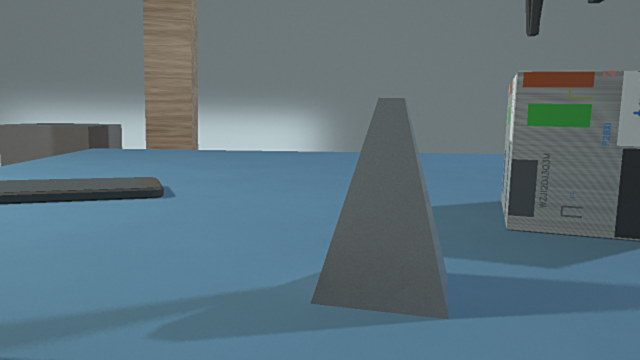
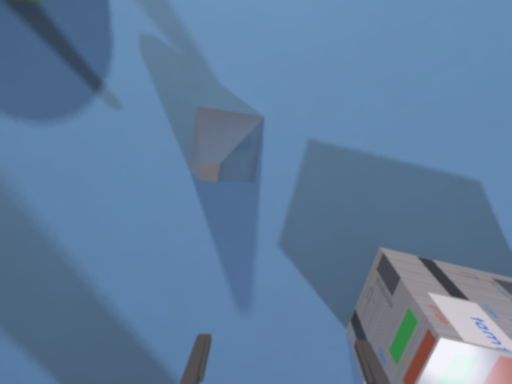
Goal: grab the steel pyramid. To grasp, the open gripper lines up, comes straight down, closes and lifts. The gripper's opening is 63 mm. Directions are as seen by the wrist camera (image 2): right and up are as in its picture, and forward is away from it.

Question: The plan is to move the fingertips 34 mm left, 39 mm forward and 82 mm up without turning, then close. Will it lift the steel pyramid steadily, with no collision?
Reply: Yes.

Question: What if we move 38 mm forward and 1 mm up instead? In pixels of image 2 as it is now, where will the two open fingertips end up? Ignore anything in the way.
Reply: (220, 305) and (333, 309)

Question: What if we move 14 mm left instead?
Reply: (181, 337) and (323, 342)
